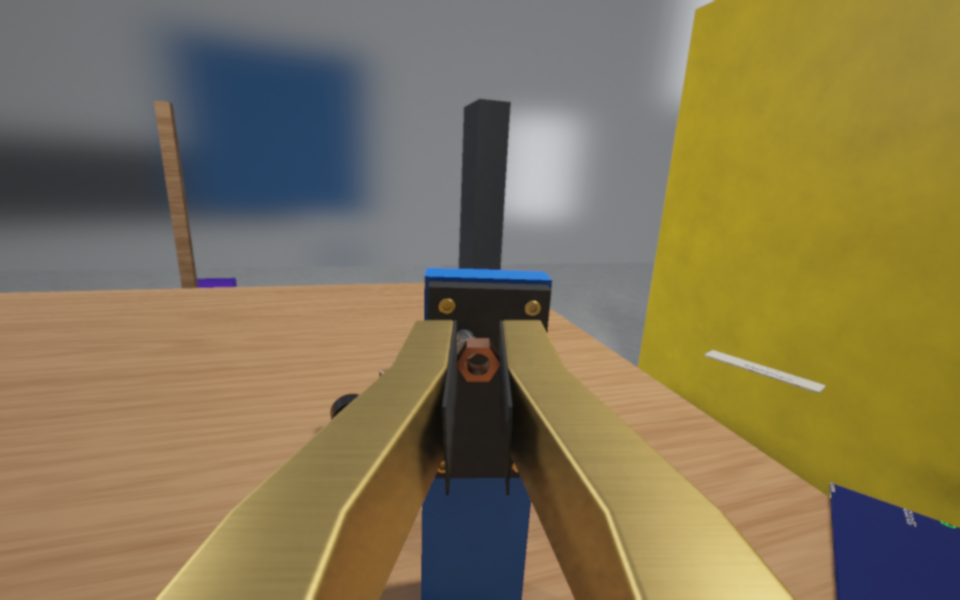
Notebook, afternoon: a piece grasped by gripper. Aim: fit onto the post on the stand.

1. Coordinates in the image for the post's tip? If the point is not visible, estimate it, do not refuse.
(465, 350)

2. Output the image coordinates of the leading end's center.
(478, 354)

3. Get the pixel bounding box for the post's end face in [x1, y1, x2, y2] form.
[455, 340, 475, 359]

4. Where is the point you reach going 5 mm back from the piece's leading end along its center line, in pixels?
(478, 364)

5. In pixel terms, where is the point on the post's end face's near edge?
(464, 340)

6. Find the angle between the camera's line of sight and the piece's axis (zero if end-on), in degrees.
29°

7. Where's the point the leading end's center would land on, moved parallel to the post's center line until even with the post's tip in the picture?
(476, 341)

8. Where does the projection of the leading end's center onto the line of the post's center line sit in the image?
(466, 363)

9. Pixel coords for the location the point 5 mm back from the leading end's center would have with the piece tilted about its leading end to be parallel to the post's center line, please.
(479, 362)

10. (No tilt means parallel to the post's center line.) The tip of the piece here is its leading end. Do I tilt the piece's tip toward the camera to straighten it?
No.

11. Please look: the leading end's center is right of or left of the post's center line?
right

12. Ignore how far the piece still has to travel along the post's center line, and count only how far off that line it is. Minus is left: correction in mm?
-3.2 mm

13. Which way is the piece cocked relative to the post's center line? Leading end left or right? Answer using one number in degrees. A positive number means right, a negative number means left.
4

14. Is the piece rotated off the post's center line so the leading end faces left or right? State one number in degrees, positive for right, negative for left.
4

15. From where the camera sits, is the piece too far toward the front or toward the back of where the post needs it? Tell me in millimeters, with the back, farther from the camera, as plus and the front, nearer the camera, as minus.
-2.1 mm

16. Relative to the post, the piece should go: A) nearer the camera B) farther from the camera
B

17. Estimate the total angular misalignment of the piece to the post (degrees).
7°
